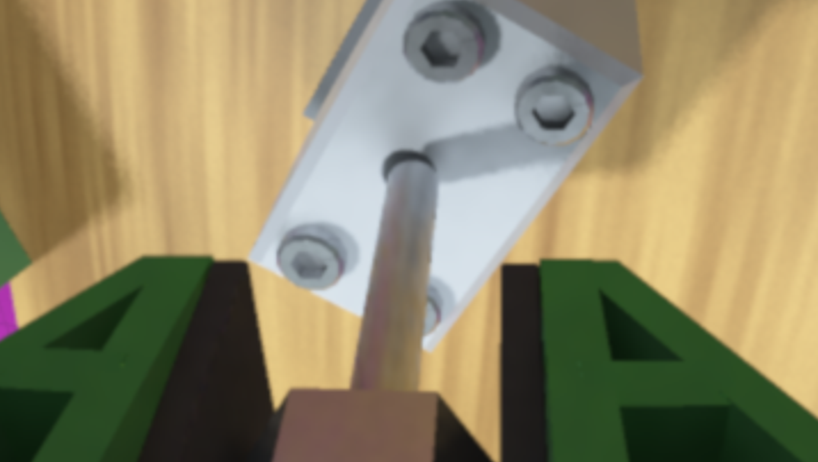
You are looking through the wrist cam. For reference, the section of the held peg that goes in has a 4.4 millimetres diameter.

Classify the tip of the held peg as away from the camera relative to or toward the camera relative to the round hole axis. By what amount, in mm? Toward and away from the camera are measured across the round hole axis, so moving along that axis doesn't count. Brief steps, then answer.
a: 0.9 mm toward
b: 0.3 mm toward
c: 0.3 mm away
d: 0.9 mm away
Leading end at (413, 183), round hole at (408, 173)
Gap along the axis ≈ 2.7 mm
Pushed straight in, it lands at (418, 167)
Its miss has a component of 8.8 px toward the camera
Scale that way ≈ 9.72 px/mm
Offset = 8.8 / 9.72 = 0.9 mm
=> a
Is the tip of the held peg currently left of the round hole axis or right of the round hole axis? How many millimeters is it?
right, 0.7 mm
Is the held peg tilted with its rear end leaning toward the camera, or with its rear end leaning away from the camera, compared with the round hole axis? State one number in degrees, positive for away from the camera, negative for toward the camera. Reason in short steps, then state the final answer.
Leading end at (413, 183)
30 mm back along its center line: (376, 442)
If it were straight, that would be at (339, 447)
The difference has a component of 13.4 px toward the camera
At about 10.81 px/mm, that's 13.4 / 10.81 = 1.2 mm
Its rear end leans asin(1.2 / 30) = 2° that way, so its leading end points away from the camera
=> -2
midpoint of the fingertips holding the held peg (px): (383, 371)
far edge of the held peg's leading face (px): (407, 204)
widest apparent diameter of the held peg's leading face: 52 px
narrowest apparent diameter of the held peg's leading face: 44 px
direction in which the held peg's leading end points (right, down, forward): [0.01, -0.55, 0.83]
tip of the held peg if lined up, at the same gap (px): (403, 189)
